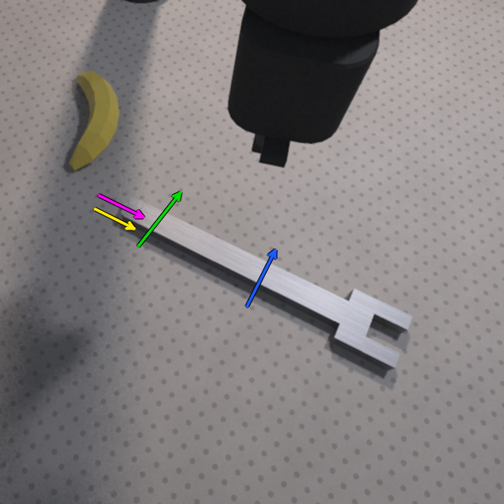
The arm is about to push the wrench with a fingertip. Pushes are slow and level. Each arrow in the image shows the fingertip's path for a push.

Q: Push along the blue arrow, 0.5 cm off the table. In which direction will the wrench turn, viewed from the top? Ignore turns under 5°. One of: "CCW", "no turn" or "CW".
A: CW
